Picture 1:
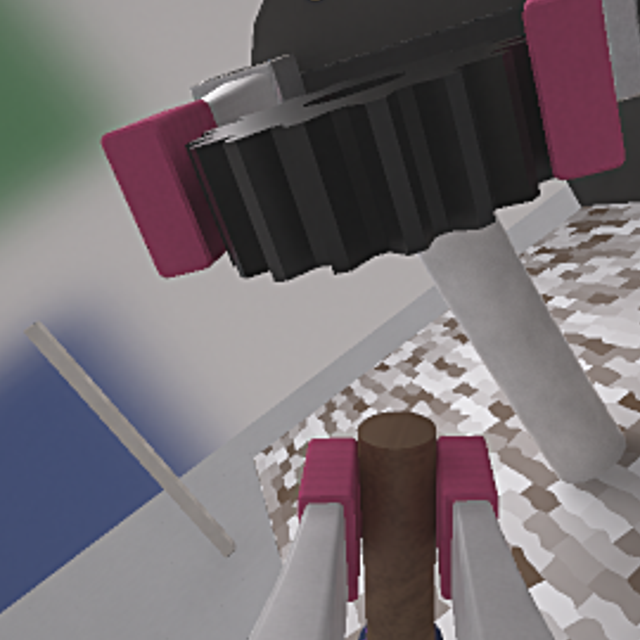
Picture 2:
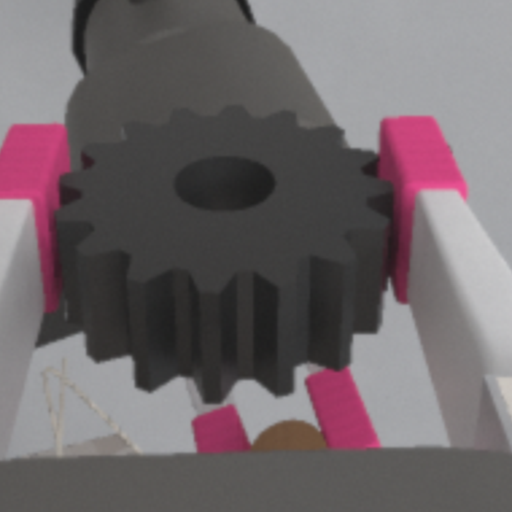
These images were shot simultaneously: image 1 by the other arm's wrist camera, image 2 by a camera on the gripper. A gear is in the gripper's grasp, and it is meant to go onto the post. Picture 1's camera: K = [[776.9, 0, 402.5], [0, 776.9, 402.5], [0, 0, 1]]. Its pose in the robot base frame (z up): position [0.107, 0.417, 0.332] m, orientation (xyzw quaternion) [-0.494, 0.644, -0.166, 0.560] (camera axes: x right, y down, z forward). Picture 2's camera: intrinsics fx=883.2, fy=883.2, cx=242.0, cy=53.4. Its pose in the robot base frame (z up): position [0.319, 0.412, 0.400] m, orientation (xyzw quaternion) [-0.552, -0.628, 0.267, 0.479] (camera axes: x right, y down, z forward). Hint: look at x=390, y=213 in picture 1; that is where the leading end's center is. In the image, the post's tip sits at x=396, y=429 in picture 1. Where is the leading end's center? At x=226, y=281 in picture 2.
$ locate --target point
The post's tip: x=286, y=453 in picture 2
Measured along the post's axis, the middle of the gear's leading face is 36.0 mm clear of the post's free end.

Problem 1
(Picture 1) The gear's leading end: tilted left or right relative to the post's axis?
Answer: right
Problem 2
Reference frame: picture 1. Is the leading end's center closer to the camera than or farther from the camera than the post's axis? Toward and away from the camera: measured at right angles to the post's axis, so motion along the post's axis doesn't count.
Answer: closer
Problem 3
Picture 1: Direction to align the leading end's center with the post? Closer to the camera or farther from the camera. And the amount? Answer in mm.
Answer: 2 mm farther
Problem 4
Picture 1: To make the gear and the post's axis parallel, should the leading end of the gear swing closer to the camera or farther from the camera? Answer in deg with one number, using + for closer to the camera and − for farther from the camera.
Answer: 0
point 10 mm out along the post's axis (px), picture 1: x=395, y=374
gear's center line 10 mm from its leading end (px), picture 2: x=225, y=225
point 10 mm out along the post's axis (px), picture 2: x=271, y=412
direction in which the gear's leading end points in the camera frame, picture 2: [0.01, 0.91, 0.41]
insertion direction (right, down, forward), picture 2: [0.26, 0.86, 0.45]
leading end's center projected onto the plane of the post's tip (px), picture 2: x=285, y=442
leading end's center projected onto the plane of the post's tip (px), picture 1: x=395, y=435
